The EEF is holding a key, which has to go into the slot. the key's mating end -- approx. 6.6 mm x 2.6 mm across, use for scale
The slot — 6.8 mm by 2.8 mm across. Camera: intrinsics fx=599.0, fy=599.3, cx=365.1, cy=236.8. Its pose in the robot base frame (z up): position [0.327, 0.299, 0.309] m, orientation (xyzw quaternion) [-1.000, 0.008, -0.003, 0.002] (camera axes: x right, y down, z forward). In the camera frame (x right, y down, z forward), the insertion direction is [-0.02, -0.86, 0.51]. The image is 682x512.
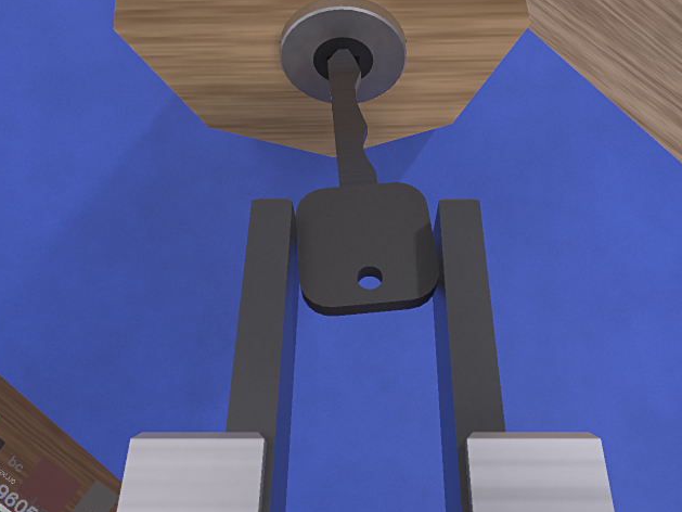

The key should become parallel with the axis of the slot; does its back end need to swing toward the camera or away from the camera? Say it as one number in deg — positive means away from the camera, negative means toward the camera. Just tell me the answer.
-0.4
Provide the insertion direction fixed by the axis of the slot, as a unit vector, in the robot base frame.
[0.00, 0.86, -0.51]
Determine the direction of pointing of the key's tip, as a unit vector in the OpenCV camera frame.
[-0.10, -0.86, 0.50]
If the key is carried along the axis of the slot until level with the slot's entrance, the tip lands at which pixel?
(343, 45)
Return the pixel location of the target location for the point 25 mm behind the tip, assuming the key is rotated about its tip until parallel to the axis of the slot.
(342, 152)
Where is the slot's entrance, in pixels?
(343, 61)
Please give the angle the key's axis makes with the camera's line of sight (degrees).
42.8
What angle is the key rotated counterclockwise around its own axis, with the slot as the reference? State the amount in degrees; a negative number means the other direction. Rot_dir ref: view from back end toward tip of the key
-0.2
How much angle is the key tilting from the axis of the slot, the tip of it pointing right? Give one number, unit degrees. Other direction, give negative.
-4.8
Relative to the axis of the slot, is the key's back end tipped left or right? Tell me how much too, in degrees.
4.8° right
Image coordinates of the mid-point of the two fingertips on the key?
(365, 220)
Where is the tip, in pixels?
(343, 54)
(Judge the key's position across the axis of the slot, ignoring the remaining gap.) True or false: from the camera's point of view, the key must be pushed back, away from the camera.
True
